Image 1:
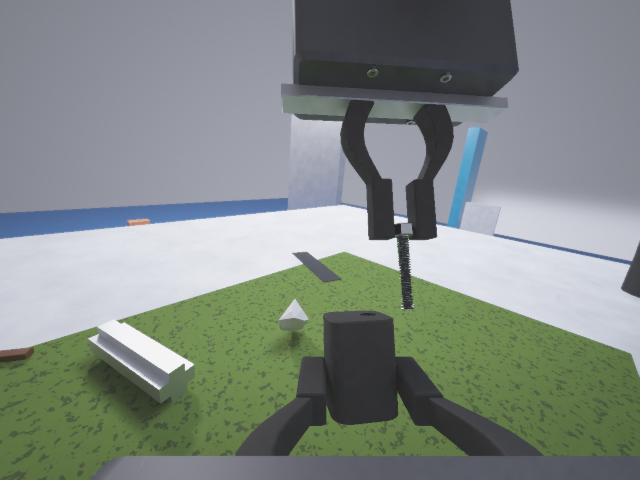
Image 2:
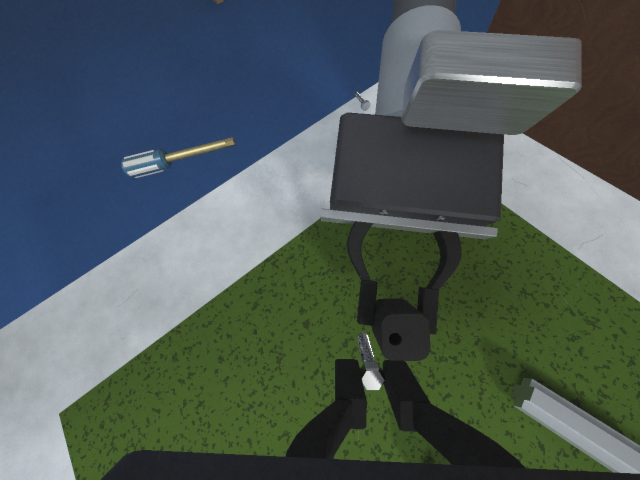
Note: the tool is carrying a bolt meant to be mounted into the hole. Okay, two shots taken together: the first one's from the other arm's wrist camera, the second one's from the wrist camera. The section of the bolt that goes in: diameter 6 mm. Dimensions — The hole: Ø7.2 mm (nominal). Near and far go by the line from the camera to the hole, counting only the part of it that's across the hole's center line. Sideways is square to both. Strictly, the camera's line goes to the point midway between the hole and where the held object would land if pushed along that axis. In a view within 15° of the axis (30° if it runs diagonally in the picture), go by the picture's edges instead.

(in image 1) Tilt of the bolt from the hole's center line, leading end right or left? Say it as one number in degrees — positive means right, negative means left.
0.9

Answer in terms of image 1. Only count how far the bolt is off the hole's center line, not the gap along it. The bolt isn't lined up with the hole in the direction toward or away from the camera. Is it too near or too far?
Too far

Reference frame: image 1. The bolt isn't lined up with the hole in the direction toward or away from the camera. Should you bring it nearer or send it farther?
Nearer

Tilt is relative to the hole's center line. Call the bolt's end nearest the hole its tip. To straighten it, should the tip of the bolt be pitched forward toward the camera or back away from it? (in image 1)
The tip should be pitched back away from the camera.

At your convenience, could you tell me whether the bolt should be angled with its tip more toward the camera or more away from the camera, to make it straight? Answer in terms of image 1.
Away
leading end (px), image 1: (408, 309)
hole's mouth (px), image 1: (367, 314)
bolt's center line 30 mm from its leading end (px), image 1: (403, 244)
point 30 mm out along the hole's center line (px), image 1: (365, 247)
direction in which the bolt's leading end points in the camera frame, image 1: [0.02, 0.98, -0.19]
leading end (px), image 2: (362, 337)
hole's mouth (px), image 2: (395, 339)
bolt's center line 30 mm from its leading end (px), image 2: (369, 367)
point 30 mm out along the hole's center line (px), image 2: (411, 364)
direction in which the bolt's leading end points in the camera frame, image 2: [0.06, -0.07, 1.00]
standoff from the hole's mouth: 1.6 mm
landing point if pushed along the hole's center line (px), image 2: (362, 336)
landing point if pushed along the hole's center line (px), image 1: (408, 313)

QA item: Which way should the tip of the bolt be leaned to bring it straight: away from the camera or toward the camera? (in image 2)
The tip should be leaned 3.5° away from the camera.

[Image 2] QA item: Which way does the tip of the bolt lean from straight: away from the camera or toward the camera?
The tip leans 3.5° toward the camera.
